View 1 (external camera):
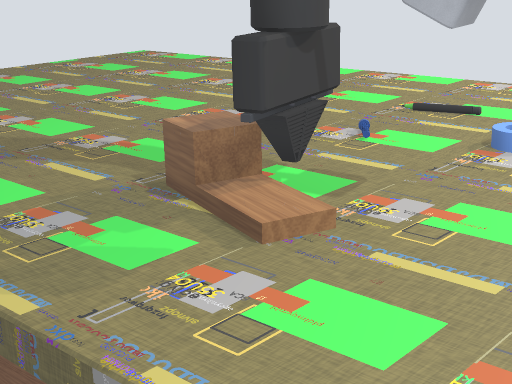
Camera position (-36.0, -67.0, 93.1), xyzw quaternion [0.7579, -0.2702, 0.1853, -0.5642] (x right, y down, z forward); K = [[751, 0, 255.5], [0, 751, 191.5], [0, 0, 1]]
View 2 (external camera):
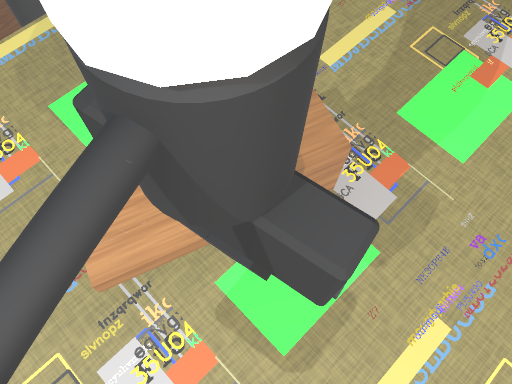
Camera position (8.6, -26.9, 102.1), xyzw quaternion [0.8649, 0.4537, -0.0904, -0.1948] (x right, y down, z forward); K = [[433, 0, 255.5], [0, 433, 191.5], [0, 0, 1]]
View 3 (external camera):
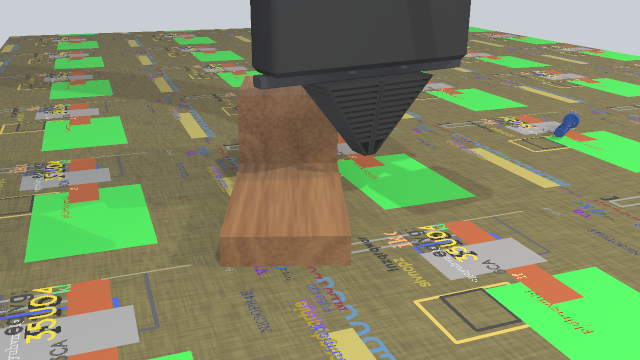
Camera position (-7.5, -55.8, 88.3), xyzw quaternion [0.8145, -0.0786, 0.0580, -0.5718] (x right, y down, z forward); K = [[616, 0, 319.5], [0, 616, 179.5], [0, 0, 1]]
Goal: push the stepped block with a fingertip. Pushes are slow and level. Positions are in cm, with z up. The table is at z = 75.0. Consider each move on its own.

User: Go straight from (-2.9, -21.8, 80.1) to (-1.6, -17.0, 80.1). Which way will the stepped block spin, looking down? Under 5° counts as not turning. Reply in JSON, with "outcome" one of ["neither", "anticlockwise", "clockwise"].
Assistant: {"outcome": "neither"}

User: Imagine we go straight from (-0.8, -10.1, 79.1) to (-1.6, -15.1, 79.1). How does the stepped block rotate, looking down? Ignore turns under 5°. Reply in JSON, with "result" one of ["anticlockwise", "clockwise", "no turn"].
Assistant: {"result": "no turn"}

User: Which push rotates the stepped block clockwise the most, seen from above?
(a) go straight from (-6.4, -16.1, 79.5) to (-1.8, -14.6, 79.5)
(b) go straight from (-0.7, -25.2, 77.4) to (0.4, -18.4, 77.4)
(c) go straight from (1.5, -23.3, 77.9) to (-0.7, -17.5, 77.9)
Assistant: (a)
